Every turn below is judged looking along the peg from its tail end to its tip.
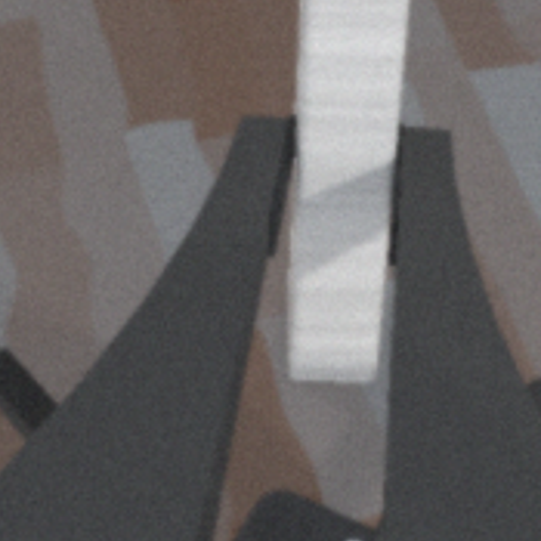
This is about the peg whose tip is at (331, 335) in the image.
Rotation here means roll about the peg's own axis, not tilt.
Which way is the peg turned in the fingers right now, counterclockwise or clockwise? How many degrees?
5.6° counterclockwise
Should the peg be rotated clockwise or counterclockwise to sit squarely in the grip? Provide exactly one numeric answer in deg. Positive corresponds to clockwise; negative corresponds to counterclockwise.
+5.6
